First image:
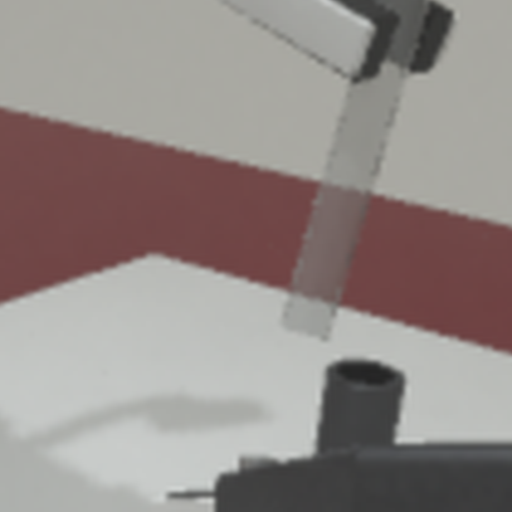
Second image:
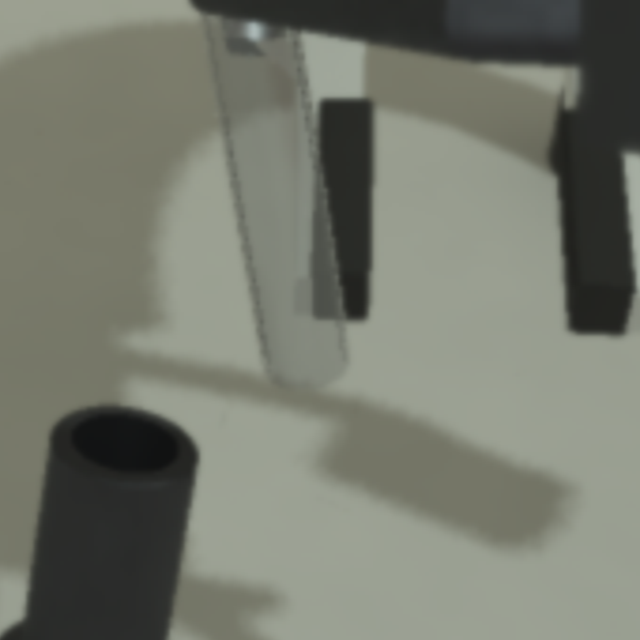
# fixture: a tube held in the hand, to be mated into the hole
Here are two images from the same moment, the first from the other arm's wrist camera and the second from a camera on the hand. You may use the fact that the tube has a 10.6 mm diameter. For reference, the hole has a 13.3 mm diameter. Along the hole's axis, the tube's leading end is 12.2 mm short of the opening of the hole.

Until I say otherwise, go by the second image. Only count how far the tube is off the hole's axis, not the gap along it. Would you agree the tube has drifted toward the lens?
No
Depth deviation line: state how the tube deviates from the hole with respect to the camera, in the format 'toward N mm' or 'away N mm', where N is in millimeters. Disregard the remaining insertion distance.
away 5.9 mm
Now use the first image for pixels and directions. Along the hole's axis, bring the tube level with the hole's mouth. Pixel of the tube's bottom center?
(296,388)
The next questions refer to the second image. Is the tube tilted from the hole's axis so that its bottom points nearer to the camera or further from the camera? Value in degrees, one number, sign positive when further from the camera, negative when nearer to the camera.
+12
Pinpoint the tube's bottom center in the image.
(306,361)
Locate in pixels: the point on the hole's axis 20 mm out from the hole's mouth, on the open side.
(148,294)
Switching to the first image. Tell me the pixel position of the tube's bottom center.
(303,334)
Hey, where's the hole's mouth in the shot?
(366,373)
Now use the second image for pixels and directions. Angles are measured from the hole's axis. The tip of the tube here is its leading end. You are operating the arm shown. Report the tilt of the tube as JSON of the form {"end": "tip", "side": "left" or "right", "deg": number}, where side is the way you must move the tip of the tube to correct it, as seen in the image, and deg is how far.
{"end": "tip", "side": "left", "deg": 17}
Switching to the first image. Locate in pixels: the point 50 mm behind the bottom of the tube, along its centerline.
(376,85)
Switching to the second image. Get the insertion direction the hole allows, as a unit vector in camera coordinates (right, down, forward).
[-0.14, 0.94, 0.32]
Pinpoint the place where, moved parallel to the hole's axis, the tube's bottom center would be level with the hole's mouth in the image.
(289,449)
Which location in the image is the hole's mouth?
(125,442)
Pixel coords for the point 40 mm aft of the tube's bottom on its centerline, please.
(259,77)
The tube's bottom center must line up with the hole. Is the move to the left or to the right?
left
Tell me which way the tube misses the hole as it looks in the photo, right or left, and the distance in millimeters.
Right, 19.8 millimeters
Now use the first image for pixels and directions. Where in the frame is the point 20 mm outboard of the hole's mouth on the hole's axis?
(380,285)
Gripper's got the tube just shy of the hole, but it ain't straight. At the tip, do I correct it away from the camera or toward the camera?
Away
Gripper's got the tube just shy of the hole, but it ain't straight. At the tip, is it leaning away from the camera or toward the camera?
Toward
